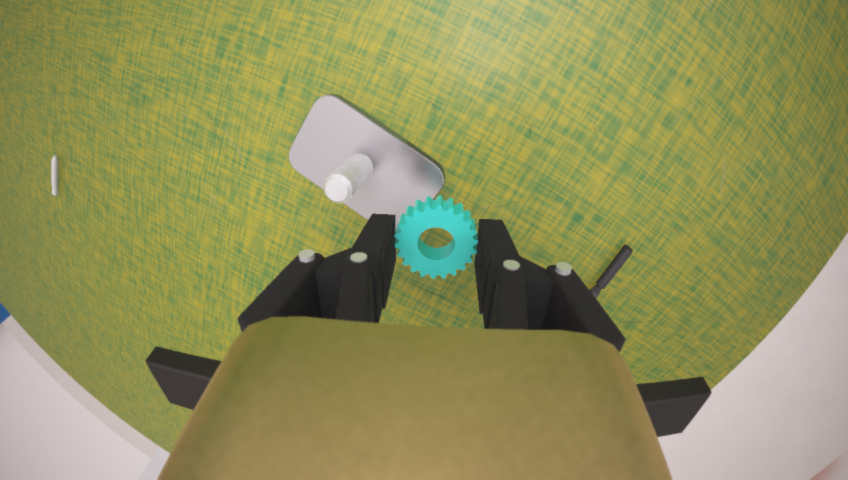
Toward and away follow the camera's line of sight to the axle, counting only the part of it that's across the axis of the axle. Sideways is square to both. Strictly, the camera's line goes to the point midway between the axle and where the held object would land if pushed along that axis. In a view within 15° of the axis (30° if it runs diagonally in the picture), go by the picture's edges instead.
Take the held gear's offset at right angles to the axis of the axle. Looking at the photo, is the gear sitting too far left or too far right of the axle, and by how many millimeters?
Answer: Too far right, 41.6 mm
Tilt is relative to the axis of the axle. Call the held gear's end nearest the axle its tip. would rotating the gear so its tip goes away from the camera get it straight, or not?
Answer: no
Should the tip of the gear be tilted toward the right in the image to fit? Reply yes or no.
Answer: yes
